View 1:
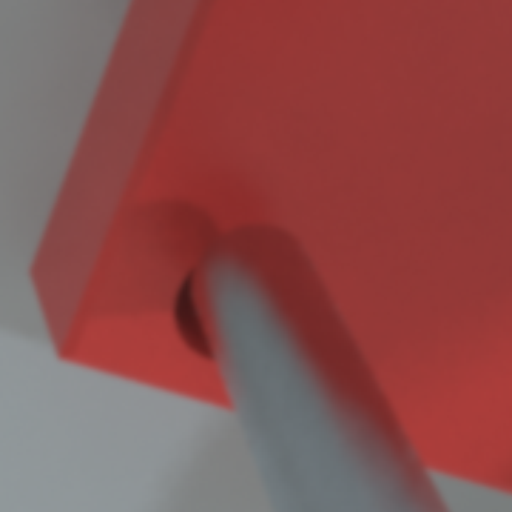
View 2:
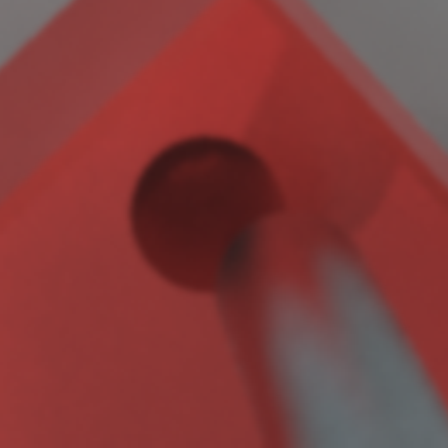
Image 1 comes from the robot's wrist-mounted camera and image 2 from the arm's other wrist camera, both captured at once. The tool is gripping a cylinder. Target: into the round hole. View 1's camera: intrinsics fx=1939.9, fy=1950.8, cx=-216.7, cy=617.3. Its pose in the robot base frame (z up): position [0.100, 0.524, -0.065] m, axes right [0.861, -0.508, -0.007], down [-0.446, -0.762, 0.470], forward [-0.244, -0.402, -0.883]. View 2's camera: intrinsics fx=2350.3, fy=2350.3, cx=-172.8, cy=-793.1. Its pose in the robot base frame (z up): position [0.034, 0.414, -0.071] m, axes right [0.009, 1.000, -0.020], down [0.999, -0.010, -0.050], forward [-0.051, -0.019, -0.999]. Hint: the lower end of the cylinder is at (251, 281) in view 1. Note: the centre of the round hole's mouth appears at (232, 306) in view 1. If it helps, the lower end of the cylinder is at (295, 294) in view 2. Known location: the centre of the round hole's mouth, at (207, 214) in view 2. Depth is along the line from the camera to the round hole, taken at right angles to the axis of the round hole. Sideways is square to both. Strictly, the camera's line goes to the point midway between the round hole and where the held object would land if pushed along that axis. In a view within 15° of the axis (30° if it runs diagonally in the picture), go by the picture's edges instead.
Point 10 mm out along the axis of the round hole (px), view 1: (251, 338)
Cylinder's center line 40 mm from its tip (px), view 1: (330, 452)
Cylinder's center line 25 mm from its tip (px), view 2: (355, 430)
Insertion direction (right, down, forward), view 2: [0.02, 0.05, 1.00]
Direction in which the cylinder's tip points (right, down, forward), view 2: [0.04, 0.10, 0.99]
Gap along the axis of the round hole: 9 mm
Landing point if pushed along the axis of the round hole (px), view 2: (274, 246)
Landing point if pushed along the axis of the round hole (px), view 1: (233, 253)
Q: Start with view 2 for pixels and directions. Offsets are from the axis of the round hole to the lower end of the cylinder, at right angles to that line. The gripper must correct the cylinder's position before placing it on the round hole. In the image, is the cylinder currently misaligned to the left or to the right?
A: To the right
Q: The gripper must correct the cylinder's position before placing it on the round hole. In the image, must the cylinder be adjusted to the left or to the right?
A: To the left
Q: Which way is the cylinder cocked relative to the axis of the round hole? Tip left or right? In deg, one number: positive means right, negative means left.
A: 0
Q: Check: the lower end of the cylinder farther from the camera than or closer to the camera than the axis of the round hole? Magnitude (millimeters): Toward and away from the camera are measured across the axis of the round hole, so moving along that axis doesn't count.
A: Farther, 4 mm
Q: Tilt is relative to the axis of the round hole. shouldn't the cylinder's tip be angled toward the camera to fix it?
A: yes
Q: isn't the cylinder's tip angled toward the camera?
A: no
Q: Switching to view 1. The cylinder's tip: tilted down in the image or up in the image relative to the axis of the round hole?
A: Up
